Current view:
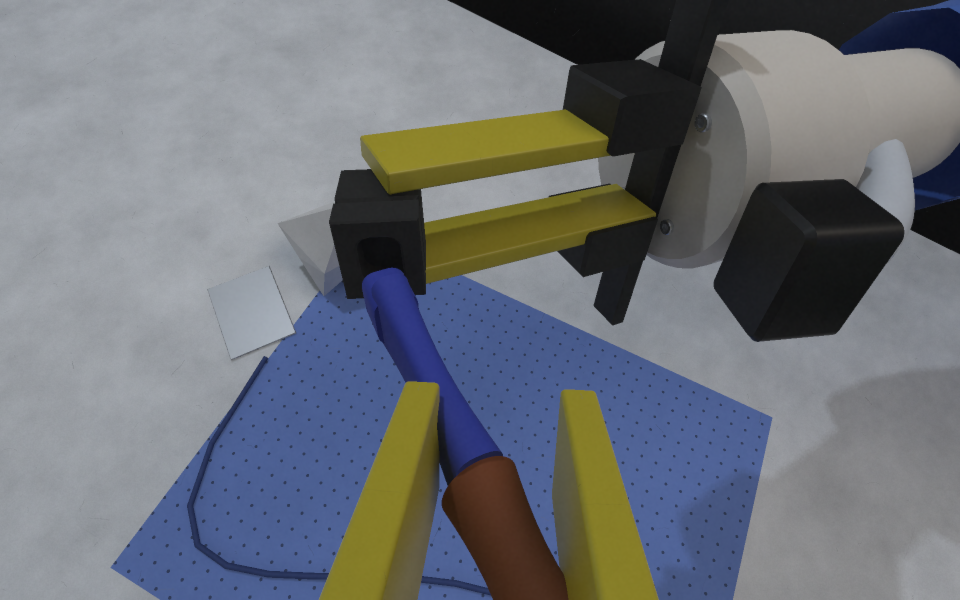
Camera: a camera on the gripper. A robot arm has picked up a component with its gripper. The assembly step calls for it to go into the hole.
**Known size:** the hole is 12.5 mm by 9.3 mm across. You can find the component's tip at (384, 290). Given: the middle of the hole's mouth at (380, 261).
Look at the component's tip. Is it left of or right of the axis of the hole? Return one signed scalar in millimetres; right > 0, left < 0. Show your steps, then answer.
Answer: Tip at (384, 290), hole at (380, 261)
Gap along the axis ≈ 6.7 mm
Pushed straight in, it lands at (385, 271)
Its miss has a component of 5.9 px right
Scale that way ≈ 4.58 px/mm
Offset = 5.9 / 4.58 = 1.3 mm
Final answer: 1.3
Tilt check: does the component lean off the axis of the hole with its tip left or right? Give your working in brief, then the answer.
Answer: Tip at (384, 290)
50 mm back along its center line: (483, 495)
If it were straight, that would be at (364, 521)
The difference has a component of 116.5 px right
At about 6.78 px/mm, that's 116.5 / 6.78 = 17.2 mm
Its back end leans asin(17.2 / 50) = 20° that way, so its tip points left
Final answer: left
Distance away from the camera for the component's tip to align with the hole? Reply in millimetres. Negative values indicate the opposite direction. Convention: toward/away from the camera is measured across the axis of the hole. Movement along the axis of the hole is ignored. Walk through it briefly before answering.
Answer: Tip at (384, 290), hole at (380, 261)
Gap along the axis ≈ 6.7 mm
Pushed straight in, it lands at (385, 271)
Its miss has a component of 8.6 px away from the camera
Scale that way ≈ 3.5 px/mm
Offset = 8.6 / 3.5 = 2.5 mm
Final answer: -2.5
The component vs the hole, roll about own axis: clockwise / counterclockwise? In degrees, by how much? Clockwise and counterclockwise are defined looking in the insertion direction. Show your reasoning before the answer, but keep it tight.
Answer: Across its tip, its midline runs from (364, 296) to (403, 285)
Matched to the hole, that would run from (364, 296) to (403, 285)
So it's rolled about 0°
Final answer: 0°
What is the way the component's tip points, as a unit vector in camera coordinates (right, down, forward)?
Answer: [-0.43, -0.62, 0.66]
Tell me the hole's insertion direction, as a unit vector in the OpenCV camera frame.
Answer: [-0.09, -0.67, 0.74]
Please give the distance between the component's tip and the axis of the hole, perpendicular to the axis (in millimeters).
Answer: 2.8
